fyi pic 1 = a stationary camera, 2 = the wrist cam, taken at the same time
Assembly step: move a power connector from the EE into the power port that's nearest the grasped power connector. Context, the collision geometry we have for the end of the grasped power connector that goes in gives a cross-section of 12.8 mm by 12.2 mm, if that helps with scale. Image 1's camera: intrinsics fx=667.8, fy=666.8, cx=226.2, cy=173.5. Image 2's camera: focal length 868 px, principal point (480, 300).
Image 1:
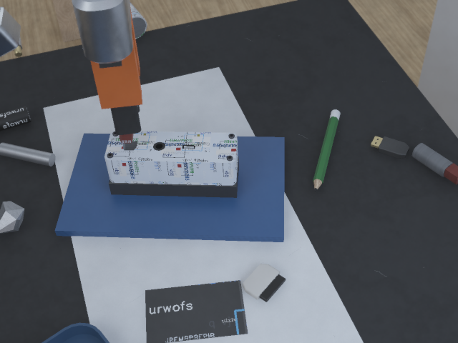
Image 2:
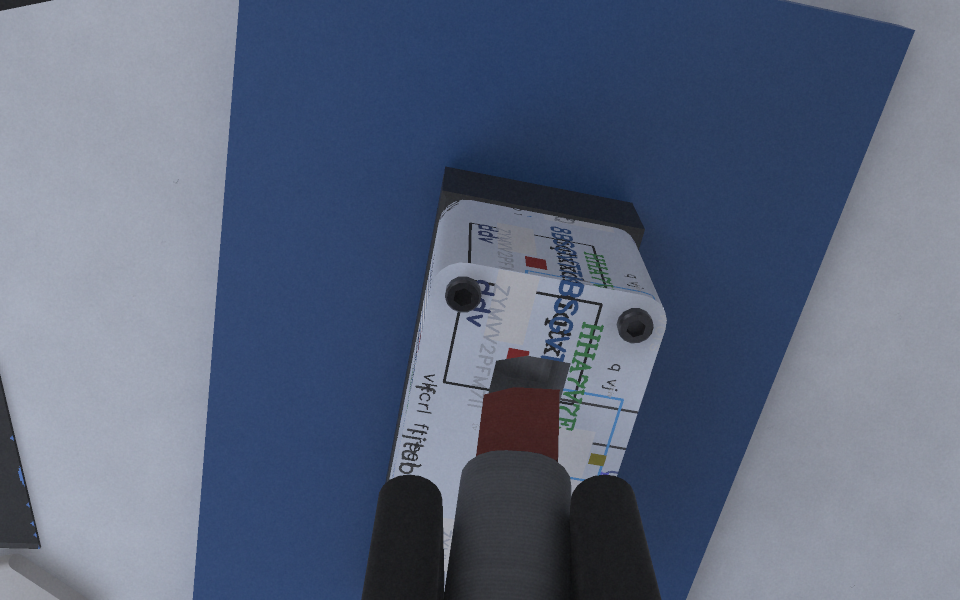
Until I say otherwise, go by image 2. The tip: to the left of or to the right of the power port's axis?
Left
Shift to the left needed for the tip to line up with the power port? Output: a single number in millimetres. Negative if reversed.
-1.3
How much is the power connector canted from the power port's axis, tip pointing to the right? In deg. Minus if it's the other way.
6.1
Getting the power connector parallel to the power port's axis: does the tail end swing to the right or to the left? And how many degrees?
6.1° right
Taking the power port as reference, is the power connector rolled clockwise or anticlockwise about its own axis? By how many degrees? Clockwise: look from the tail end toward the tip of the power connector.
11.4° anticlockwise
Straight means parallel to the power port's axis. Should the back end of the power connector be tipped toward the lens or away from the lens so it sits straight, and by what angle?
Toward the lens, 10.0°
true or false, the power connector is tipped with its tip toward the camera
true
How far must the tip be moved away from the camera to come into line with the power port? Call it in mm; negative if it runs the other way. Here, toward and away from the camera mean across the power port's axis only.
2.1
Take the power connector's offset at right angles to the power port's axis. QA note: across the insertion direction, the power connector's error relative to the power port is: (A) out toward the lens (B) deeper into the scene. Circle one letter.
A
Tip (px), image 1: (126, 138)
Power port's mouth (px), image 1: (129, 145)
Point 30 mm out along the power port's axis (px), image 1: (125, 122)
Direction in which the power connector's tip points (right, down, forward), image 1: [-0.16, 0.62, 0.77]
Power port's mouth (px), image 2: (526, 389)
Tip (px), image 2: (520, 415)
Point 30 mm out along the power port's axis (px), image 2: (536, 497)
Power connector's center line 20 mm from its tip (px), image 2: (513, 511)
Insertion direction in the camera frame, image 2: [0.00, -0.43, 0.90]
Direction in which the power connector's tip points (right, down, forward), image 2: [0.09, -0.59, 0.81]
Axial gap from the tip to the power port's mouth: 11.5 mm
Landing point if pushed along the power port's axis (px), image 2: (518, 380)
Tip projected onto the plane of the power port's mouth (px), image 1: (127, 147)
